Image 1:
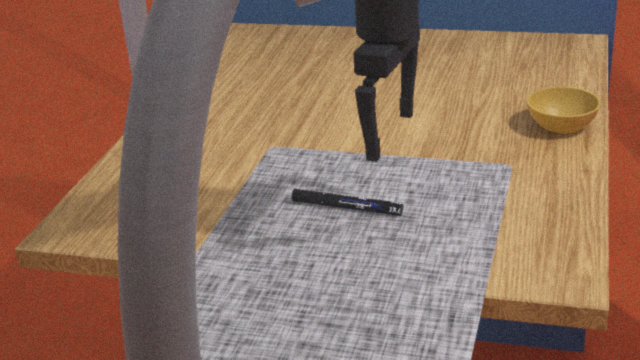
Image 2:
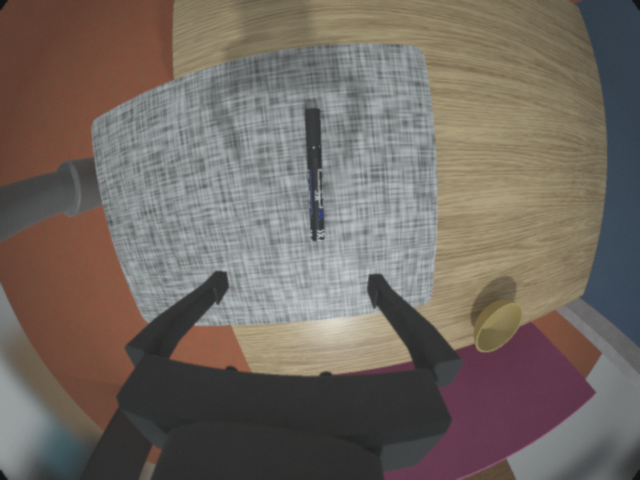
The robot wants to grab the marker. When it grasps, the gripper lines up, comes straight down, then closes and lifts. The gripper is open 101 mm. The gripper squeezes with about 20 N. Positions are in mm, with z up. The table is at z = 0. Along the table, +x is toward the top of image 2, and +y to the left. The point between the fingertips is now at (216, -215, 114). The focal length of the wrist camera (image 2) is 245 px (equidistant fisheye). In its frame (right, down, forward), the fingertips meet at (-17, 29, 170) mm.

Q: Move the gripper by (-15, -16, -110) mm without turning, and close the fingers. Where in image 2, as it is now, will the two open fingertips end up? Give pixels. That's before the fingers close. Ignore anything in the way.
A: (274, 245) and (361, 246)

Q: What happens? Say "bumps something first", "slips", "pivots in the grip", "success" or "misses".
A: misses

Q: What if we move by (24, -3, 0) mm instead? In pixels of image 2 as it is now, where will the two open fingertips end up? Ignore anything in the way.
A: (227, 249) and (374, 251)

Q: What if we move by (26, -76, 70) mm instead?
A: (345, 308) and (525, 292)
